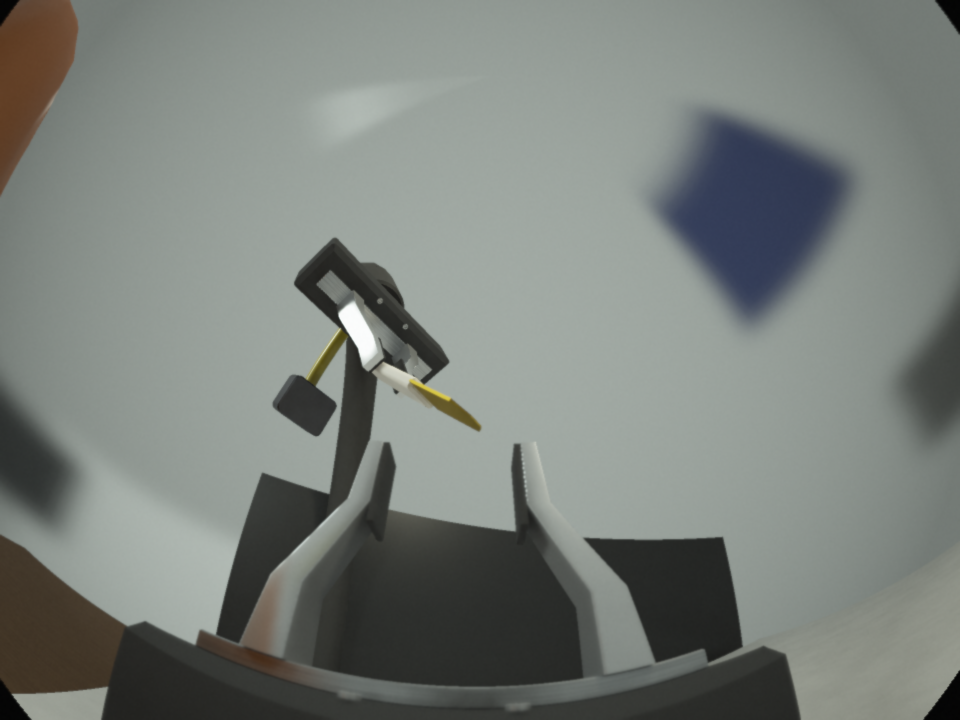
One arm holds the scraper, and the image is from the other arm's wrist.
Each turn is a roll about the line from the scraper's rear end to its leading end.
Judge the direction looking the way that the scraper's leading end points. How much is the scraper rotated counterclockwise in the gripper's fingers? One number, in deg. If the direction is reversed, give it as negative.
+4
